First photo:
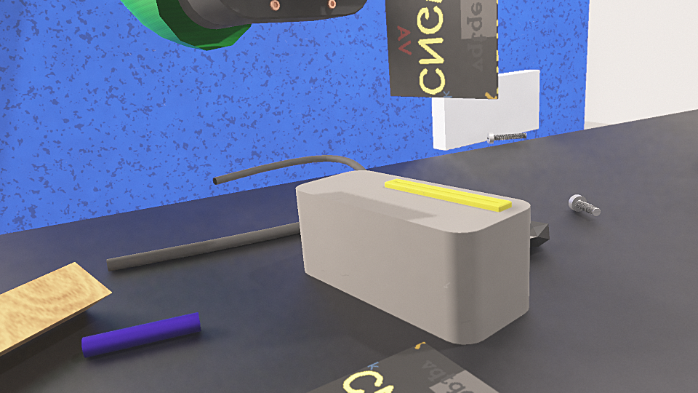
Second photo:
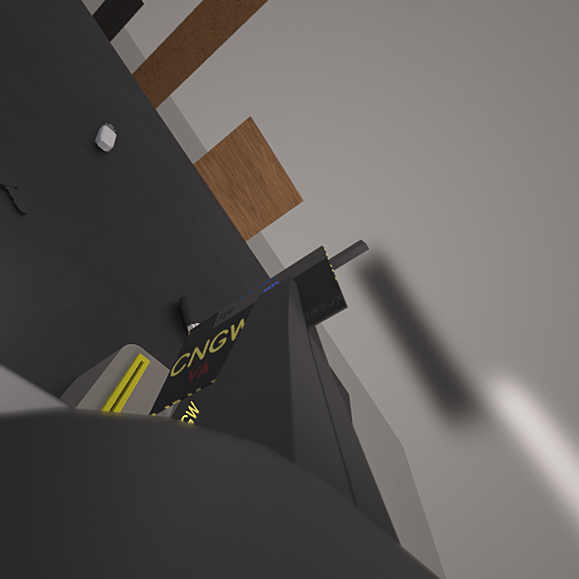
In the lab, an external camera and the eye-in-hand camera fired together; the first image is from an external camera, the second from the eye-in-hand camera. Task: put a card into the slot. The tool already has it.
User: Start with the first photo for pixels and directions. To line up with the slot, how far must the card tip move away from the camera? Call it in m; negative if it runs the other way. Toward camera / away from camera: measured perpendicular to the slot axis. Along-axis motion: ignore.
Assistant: 0.0000
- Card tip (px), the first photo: (439, 97)
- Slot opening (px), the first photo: (442, 190)
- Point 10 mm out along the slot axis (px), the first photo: (441, 167)
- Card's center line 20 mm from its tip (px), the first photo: (437, 44)
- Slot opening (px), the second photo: (118, 399)
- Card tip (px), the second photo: (173, 366)
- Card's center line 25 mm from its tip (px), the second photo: (213, 341)
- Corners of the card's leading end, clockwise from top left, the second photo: (188, 331), (190, 332), (150, 415), (148, 414)
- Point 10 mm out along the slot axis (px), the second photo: (132, 391)
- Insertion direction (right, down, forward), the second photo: [-0.82, 0.51, 0.25]
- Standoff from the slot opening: 0.0380 m
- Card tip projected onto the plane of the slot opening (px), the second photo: (118, 399)
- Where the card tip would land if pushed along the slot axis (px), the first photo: (442, 190)
